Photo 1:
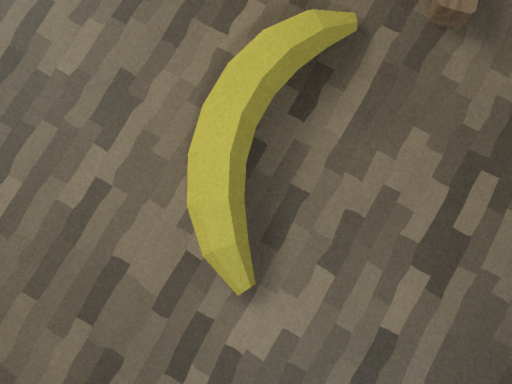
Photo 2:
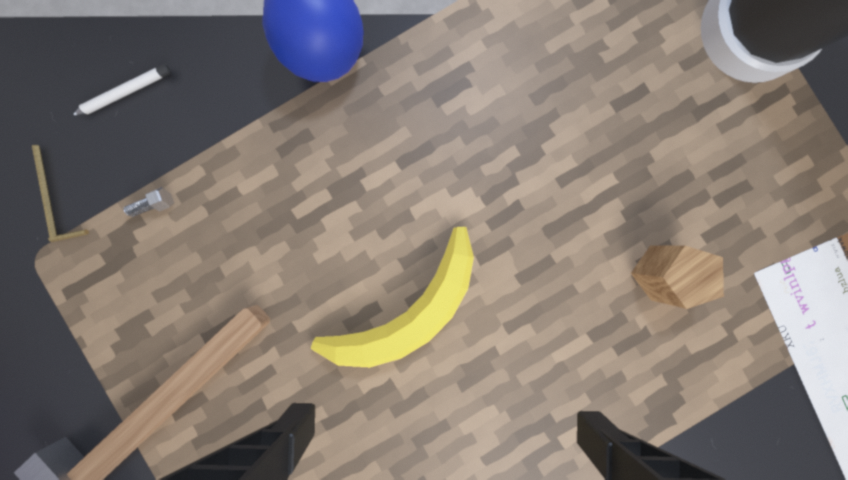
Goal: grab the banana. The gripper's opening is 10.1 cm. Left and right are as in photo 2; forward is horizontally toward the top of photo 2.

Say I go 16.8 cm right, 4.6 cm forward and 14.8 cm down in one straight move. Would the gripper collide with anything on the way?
Yes
